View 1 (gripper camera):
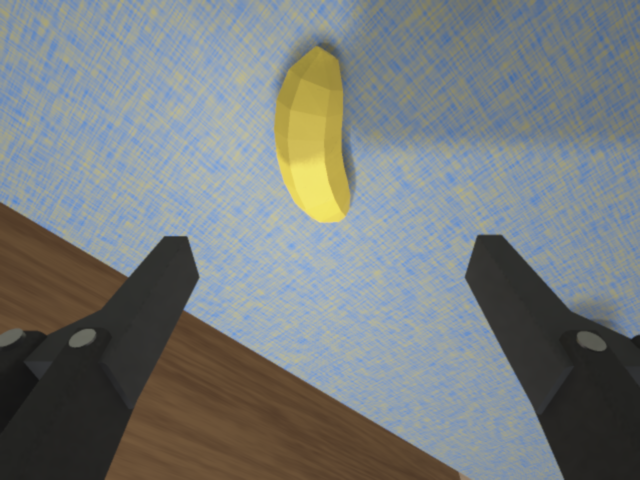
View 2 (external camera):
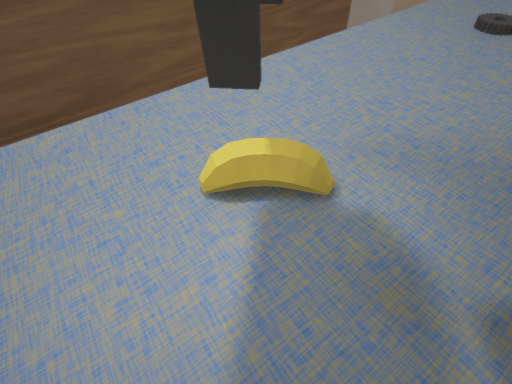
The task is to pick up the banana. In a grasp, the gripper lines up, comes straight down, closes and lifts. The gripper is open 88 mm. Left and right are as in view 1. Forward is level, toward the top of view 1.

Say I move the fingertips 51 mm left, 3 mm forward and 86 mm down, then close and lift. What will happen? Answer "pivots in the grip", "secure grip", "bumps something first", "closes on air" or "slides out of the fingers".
bumps something first

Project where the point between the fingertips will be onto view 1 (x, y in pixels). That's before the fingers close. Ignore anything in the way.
(234, 154)
